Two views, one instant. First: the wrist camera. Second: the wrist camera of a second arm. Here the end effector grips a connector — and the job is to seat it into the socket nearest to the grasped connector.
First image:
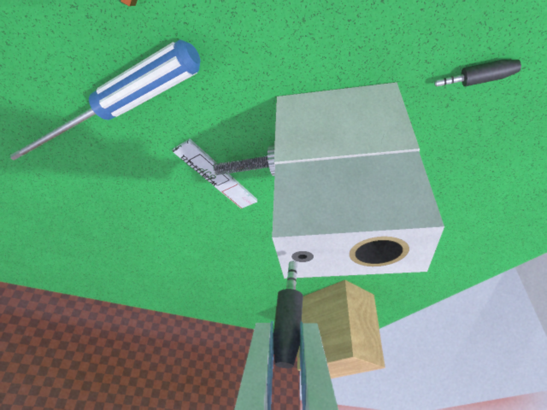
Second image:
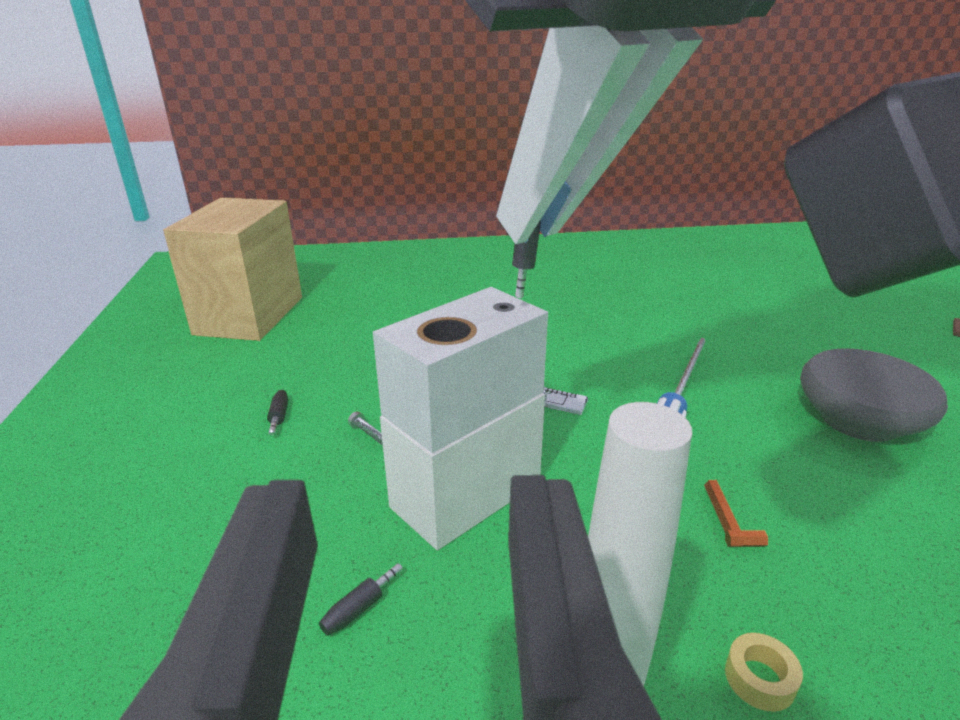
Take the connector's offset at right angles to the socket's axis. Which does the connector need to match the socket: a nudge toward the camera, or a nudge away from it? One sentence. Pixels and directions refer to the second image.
It needs a nudge away from the camera.

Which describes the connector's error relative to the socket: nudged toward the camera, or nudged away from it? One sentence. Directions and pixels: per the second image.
It's nudged toward the camera.

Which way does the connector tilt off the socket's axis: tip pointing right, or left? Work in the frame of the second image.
Left

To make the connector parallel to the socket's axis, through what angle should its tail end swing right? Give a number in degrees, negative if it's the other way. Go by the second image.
-5

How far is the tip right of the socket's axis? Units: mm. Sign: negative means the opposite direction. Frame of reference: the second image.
6

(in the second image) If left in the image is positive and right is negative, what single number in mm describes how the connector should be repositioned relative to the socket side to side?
+6 mm
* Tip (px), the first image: (293, 262)
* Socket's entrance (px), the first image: (302, 256)
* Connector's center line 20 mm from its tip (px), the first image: (289, 310)
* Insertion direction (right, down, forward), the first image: [0.02, -0.78, 0.63]
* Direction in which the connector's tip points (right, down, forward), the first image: [0.10, -0.75, 0.66]
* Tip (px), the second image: (519, 296)
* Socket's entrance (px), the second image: (503, 307)
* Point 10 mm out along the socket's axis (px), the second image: (504, 285)
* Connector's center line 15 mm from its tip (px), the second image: (523, 262)
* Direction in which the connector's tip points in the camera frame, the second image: [-0.09, 0.86, 0.50]
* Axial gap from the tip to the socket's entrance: 6 mm
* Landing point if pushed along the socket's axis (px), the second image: (519, 309)
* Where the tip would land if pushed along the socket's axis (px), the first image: (293, 250)

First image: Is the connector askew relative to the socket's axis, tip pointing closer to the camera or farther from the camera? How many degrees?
3° farther

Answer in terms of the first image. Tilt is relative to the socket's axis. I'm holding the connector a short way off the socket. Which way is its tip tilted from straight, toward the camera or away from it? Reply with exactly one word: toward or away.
away
